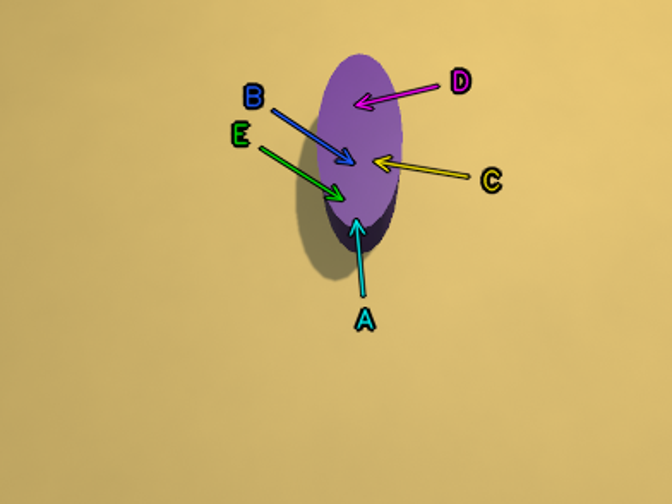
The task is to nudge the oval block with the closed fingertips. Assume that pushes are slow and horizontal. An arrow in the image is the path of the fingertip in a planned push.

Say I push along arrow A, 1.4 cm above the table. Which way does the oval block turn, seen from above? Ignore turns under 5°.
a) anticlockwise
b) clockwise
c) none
c
